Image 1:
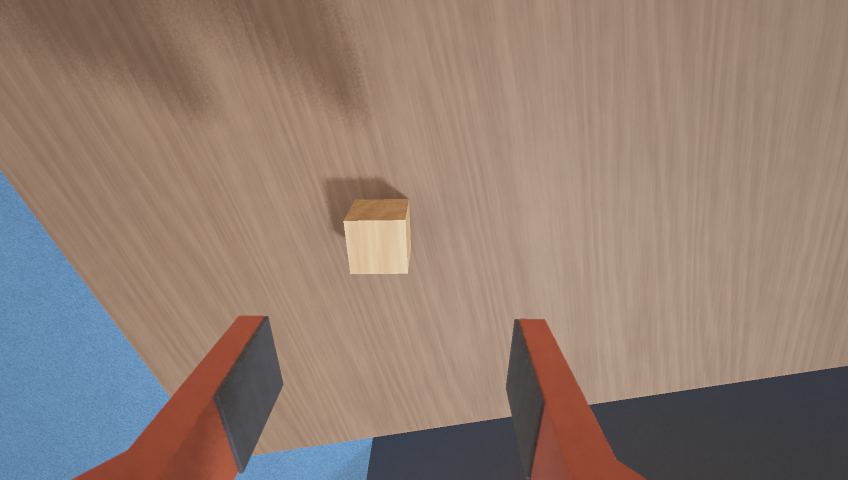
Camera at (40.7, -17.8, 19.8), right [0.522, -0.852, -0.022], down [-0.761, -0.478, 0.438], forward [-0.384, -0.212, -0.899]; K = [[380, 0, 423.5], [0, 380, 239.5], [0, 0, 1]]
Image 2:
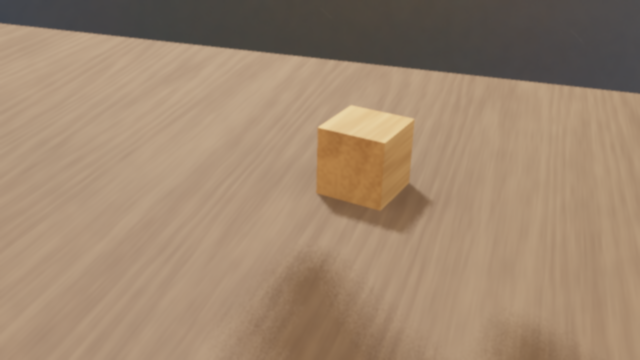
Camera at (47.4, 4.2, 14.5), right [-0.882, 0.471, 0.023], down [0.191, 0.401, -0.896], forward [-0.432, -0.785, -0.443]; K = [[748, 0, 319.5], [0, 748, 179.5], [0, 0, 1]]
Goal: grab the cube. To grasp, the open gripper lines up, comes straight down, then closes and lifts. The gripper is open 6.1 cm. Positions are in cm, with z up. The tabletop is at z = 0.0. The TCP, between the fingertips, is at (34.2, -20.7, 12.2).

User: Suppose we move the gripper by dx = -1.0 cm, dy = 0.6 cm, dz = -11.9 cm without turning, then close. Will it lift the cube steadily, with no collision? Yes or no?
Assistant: Yes

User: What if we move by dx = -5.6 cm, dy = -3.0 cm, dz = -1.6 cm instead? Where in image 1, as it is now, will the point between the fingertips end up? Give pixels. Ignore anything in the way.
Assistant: (393, 452)

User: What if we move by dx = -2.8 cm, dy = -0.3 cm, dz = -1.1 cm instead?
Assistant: (360, 391)

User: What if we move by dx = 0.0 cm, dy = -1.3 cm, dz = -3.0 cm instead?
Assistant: (435, 307)

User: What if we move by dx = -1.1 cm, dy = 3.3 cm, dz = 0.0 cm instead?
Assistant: (258, 327)

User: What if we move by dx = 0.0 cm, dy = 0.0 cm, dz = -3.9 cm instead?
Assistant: (403, 275)

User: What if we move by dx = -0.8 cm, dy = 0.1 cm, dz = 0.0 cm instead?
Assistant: (376, 371)

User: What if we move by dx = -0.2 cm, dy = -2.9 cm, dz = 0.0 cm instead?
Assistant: (477, 401)

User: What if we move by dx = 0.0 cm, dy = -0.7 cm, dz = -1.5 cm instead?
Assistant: (416, 327)
